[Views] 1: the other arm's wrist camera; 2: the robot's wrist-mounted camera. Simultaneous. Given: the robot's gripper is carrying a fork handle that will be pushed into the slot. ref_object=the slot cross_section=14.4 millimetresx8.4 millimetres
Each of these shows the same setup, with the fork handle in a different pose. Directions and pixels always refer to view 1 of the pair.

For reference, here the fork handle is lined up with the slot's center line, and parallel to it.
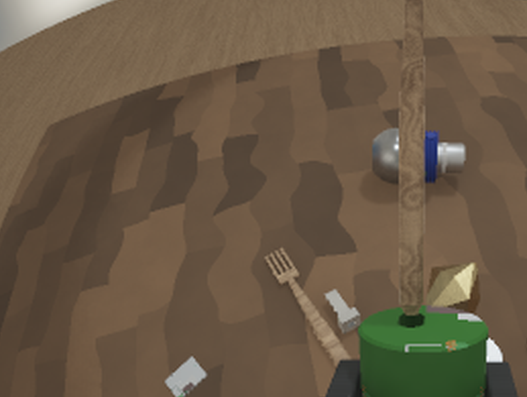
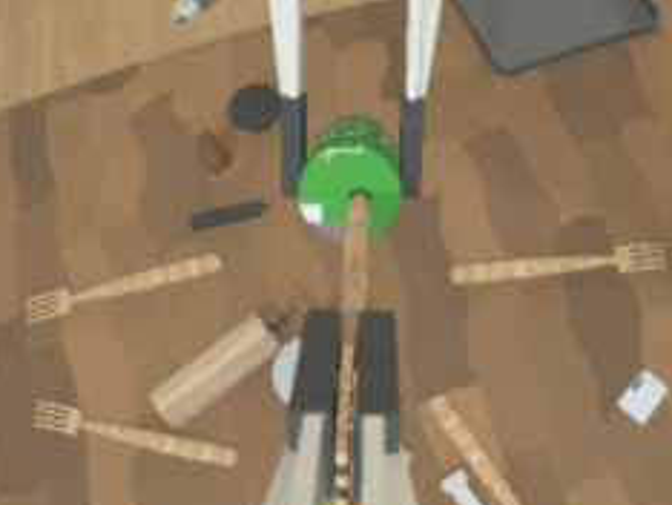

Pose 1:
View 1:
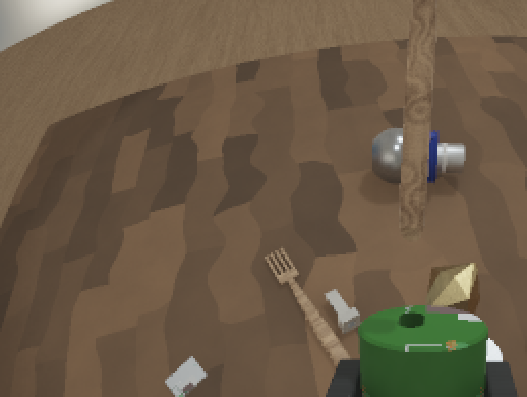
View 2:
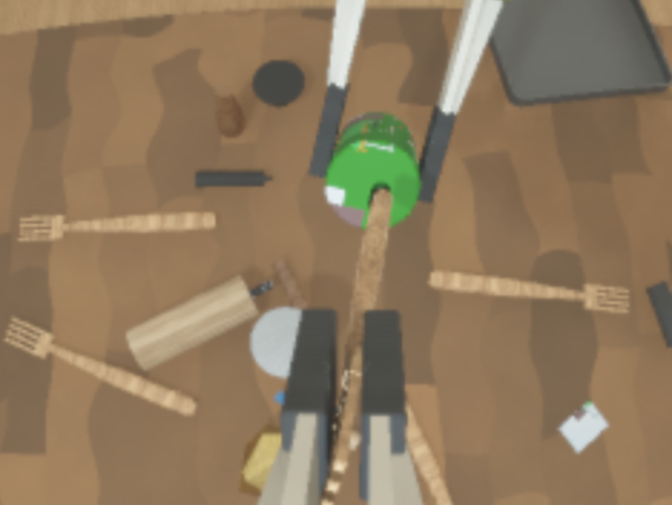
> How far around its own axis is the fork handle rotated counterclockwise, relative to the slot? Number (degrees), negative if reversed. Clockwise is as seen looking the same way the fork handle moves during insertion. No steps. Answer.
-1
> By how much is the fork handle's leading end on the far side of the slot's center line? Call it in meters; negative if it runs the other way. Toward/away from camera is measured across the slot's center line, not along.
-0.007
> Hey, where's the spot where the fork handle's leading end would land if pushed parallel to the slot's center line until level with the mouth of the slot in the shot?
(411, 327)

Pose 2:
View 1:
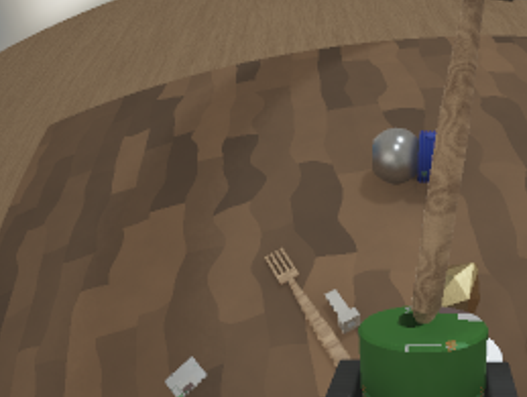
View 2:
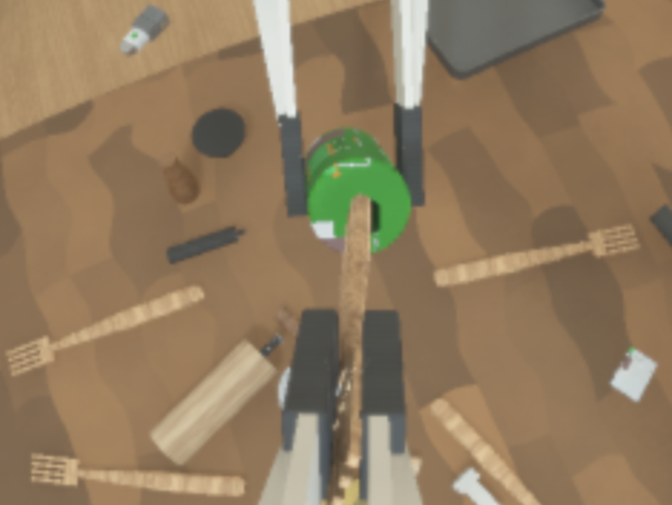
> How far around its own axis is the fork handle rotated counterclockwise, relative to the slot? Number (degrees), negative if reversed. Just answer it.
-19
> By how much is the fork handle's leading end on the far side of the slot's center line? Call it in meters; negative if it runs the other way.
-0.005
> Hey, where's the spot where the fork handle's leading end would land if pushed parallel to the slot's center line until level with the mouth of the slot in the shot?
(424, 325)

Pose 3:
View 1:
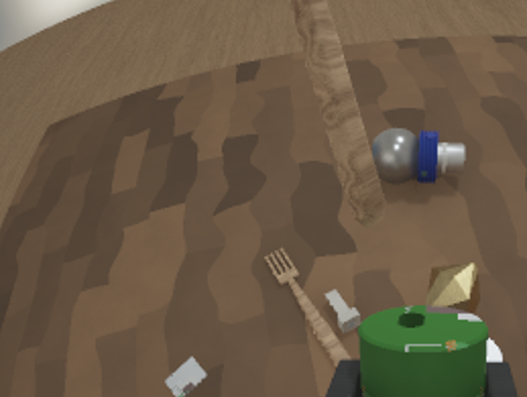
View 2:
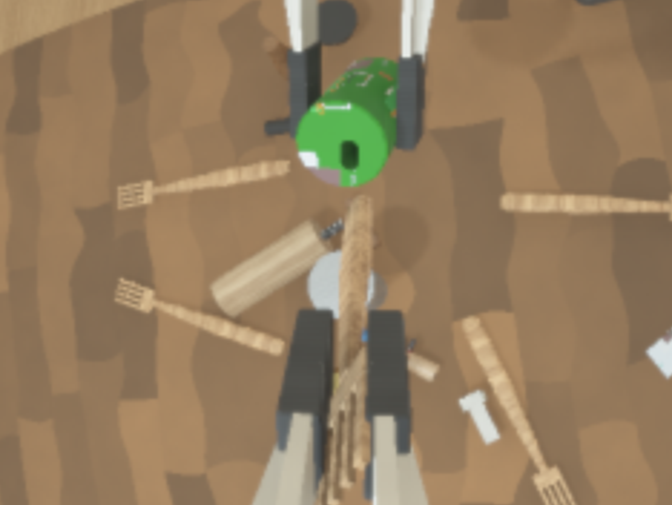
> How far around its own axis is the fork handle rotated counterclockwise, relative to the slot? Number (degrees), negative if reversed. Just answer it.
-27
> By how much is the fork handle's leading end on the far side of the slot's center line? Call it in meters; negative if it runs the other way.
+0.008
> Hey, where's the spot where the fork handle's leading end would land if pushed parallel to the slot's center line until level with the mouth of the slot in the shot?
(375, 312)

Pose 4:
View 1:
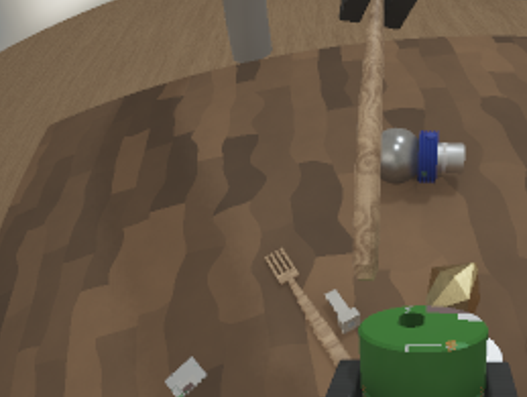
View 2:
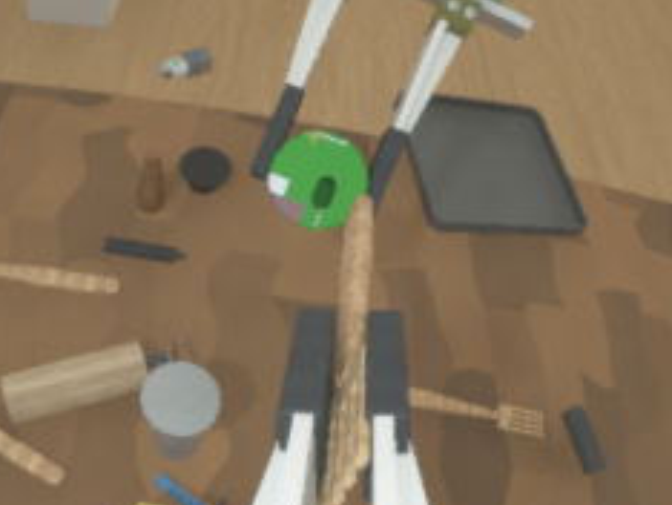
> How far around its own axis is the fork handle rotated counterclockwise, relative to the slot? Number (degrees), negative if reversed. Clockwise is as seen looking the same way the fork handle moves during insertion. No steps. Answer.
-2
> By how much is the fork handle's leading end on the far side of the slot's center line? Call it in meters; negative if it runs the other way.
+0.002
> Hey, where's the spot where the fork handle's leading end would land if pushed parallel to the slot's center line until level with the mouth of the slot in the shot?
(367, 318)

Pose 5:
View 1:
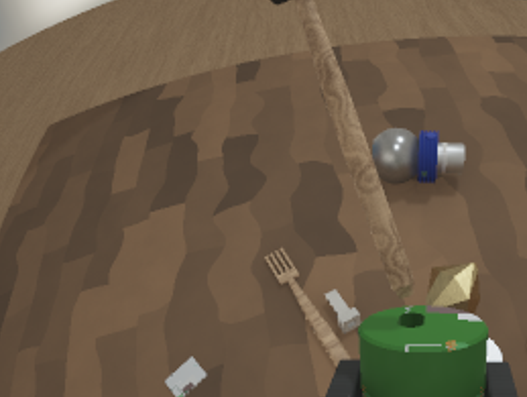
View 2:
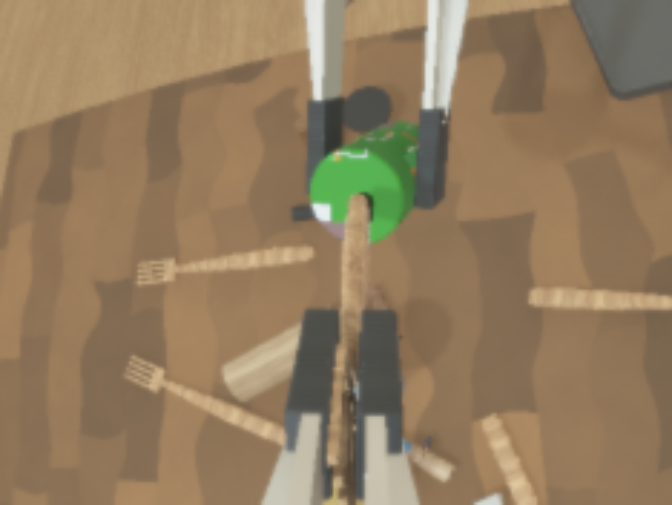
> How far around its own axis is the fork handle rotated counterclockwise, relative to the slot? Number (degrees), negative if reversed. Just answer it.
+9
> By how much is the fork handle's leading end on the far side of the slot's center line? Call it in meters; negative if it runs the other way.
-0.004
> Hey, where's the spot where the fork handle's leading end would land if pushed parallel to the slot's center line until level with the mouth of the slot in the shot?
(406, 323)
